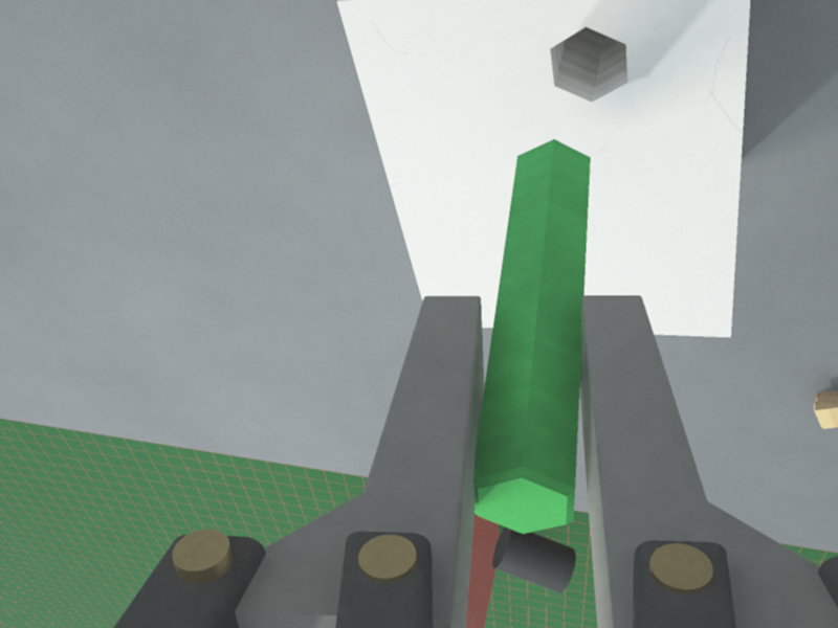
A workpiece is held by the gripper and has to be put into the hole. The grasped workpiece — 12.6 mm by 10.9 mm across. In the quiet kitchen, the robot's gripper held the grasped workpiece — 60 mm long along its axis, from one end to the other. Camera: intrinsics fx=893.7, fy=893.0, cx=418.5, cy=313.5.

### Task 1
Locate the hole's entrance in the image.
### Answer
[589, 65]

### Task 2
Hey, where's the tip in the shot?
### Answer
[553, 170]

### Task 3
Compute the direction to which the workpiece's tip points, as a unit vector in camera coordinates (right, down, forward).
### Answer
[0.16, -0.71, 0.69]

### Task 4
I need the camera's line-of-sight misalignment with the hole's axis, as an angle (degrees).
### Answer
32 degrees

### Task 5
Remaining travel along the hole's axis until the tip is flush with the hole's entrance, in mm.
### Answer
12.4 mm

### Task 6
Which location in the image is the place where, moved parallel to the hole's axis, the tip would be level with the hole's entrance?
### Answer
[564, 123]

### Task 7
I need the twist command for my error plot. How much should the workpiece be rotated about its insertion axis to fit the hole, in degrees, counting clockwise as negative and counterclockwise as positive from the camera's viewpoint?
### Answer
6°

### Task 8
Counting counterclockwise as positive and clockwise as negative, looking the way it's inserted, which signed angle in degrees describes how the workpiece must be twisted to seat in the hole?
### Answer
6°

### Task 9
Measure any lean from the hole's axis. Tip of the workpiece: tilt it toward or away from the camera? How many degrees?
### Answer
Toward, 2°

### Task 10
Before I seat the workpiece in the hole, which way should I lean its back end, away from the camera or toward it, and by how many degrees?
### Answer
Away from the camera, by 2 degrees.

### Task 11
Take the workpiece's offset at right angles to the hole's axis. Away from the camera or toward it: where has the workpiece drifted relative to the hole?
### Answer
Away from it

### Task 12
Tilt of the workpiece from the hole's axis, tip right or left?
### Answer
Left

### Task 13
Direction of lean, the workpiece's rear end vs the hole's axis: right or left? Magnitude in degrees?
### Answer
Right, 5 degrees
